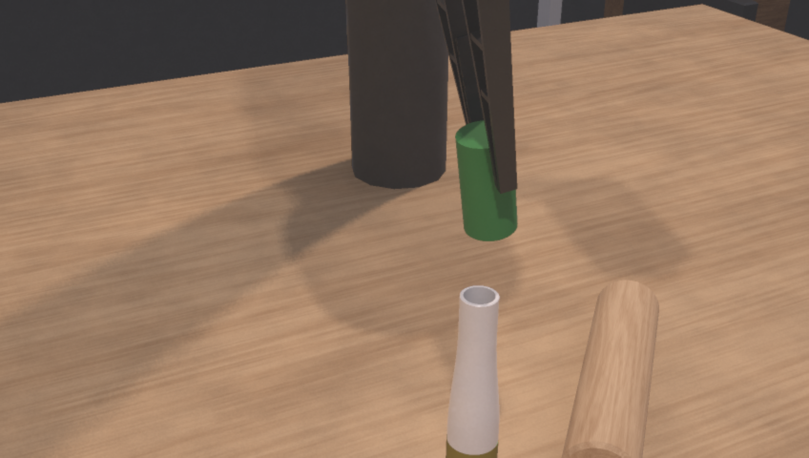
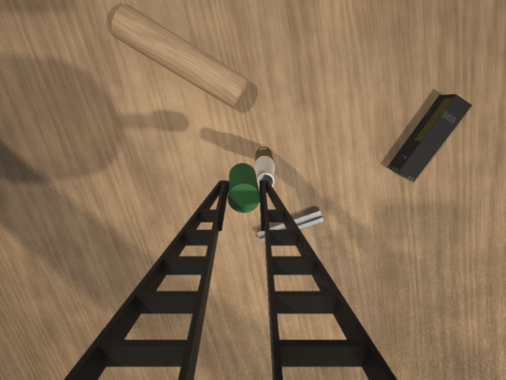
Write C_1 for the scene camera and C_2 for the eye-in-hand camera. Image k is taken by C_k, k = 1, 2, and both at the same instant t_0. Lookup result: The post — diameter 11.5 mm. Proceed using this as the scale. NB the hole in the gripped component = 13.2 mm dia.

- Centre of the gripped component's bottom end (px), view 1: (490, 226)
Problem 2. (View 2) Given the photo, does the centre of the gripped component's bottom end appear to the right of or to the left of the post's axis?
Left
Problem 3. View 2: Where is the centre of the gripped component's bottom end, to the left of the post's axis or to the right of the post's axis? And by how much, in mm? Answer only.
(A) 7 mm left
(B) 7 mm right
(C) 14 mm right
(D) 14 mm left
D
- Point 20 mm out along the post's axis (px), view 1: (482, 234)
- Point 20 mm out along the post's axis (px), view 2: (266, 190)
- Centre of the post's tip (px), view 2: (265, 181)
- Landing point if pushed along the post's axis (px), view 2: (243, 170)
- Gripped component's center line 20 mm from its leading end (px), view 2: (243, 189)
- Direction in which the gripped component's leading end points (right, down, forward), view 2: [-0.06, -0.41, 0.91]
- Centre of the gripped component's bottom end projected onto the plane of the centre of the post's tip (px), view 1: (488, 268)
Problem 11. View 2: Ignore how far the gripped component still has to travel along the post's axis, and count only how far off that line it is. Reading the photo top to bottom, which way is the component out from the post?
Toward the top
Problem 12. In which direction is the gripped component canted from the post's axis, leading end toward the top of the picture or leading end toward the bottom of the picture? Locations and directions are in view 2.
Up
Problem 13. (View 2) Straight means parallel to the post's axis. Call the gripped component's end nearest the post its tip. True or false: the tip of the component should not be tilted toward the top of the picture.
True
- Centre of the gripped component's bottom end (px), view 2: (242, 175)
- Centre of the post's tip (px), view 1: (479, 295)
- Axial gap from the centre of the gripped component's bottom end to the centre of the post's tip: 14 mm
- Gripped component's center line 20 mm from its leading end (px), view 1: (486, 168)
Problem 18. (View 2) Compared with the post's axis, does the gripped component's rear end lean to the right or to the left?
Right
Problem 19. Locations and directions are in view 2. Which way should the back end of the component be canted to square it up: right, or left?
It should be canted left.
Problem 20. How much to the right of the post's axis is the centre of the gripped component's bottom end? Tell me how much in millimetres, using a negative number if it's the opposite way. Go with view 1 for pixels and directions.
+2
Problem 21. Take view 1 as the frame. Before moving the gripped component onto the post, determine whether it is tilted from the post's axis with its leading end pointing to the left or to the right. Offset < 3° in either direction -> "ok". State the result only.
Right
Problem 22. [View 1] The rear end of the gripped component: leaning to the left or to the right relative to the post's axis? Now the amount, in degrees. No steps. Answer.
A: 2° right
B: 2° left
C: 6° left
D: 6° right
C
